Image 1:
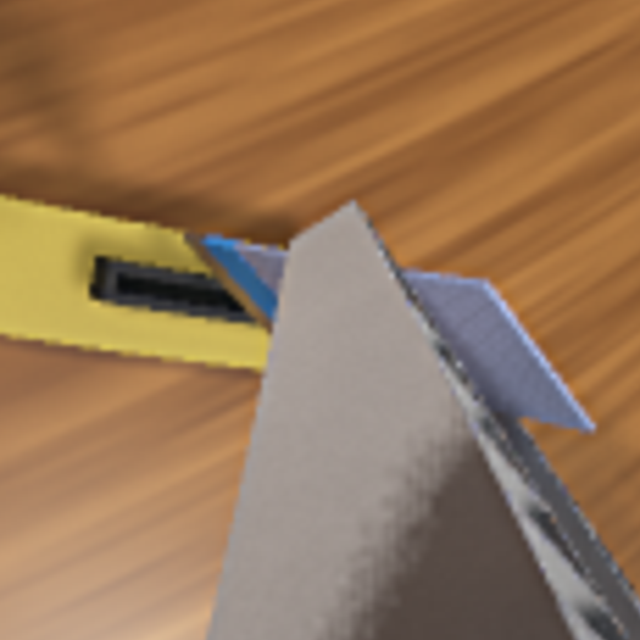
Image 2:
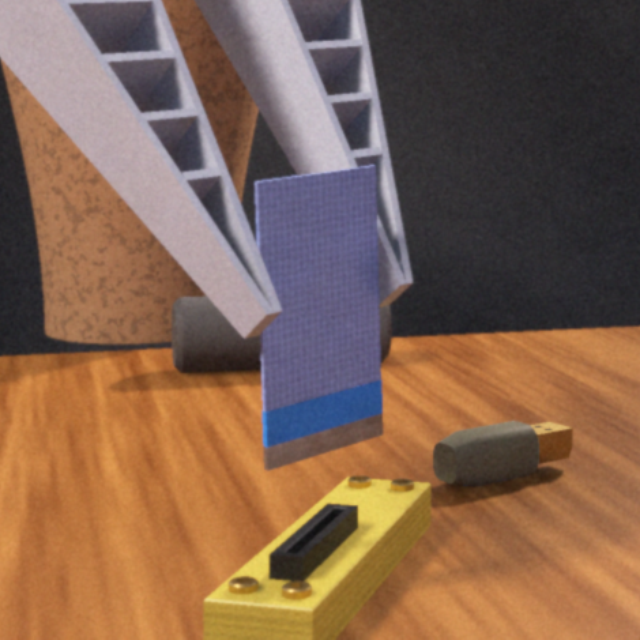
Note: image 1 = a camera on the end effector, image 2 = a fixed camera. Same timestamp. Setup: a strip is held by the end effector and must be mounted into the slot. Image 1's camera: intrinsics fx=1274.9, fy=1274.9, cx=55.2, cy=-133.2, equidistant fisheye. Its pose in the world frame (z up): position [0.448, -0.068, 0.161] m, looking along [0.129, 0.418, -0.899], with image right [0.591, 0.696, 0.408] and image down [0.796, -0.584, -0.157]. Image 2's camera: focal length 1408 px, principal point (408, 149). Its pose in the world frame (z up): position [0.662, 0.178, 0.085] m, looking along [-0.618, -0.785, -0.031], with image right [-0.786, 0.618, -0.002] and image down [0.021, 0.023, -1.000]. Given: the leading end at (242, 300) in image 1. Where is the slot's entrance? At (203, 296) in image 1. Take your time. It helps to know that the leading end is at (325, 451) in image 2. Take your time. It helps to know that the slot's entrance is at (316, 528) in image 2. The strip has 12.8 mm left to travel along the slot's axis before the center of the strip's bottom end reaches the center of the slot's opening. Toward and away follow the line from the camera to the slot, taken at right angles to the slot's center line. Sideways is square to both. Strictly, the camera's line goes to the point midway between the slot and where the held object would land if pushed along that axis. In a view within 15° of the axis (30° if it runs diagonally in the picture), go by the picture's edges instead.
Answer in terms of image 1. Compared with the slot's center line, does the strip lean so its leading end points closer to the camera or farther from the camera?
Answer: closer

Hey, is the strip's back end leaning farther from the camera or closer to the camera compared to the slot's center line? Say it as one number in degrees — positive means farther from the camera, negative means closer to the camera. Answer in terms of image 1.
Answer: 5

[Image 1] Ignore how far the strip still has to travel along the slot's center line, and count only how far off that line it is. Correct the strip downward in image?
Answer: Yes

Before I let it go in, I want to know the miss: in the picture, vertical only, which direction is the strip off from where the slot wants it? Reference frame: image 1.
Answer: Up

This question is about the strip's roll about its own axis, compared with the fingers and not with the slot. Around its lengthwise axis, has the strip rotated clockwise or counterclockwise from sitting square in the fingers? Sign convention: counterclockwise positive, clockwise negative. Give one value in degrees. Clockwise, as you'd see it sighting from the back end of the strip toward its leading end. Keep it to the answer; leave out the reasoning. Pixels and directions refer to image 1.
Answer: 0

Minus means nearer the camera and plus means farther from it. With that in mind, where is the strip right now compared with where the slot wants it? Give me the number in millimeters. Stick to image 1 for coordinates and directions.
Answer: -2.3 mm

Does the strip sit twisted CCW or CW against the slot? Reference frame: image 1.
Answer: It sits twisted 32° CW.

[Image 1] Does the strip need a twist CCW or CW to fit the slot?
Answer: It needs a 32° twist CCW.
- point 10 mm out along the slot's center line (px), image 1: (243, 307)
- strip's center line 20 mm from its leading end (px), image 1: (350, 323)
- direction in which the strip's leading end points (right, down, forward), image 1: [-0.49, 0.13, 0.86]
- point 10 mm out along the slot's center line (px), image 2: (315, 470)
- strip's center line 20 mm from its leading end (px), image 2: (322, 337)
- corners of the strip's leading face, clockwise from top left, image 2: (264, 469), (379, 433), (383, 434), (268, 471)
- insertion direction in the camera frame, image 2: [0.00, 1.00, 0.03]
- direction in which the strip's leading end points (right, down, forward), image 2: [0.02, 0.99, 0.12]
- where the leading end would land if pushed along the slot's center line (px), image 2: (325, 525)
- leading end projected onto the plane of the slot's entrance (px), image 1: (191, 287)

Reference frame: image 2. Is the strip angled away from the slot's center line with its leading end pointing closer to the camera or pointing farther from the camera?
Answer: farther

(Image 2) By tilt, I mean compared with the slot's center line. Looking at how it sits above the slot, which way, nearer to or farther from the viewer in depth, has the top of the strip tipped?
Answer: Toward the viewer

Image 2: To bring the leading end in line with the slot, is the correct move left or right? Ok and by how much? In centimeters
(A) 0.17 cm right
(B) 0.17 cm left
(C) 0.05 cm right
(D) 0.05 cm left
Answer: B

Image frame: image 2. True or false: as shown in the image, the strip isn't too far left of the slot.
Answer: True
